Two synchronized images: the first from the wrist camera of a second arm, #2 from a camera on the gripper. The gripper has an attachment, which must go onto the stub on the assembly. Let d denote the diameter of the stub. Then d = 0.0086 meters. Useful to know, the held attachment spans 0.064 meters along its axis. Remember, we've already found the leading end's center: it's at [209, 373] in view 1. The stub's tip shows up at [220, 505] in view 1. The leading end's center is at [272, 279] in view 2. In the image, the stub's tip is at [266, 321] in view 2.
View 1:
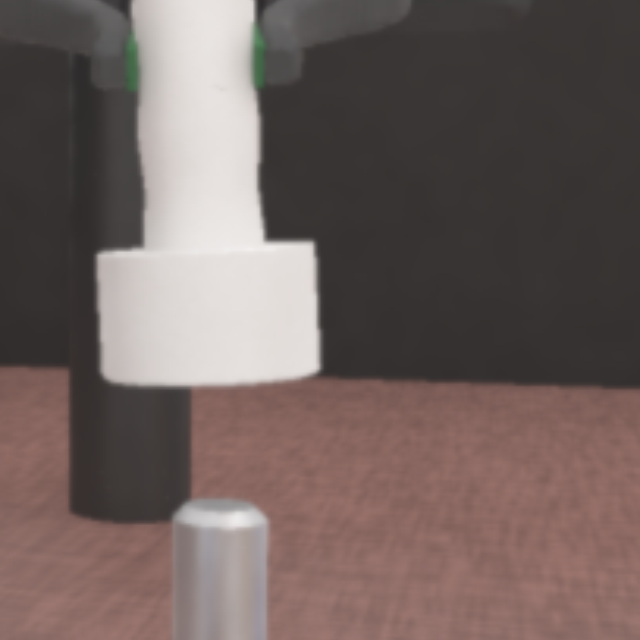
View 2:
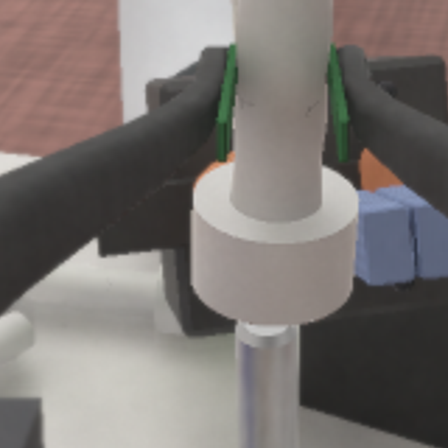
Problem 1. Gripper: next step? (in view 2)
Tilt the attachment's back end 3° left, pivoting on its leading end. Move the attachment 0.8 mm left and 6.8 mm away from the camera. Then slide it straight on.
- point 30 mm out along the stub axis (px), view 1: [220, 181]
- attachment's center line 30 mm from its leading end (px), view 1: [195, 62]
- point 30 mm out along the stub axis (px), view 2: [264, 126]
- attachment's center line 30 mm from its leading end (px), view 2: [282, 67]
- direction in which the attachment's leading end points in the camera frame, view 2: [-0.05, 0.90, 0.42]
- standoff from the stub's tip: 11.5 mm
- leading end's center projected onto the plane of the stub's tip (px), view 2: [272, 353]
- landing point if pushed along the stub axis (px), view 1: [209, 490]

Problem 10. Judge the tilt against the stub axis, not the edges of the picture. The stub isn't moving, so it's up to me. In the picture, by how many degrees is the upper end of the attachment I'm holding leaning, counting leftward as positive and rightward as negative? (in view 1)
3°

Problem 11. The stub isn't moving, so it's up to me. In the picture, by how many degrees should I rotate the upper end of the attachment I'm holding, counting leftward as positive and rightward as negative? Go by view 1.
-3°
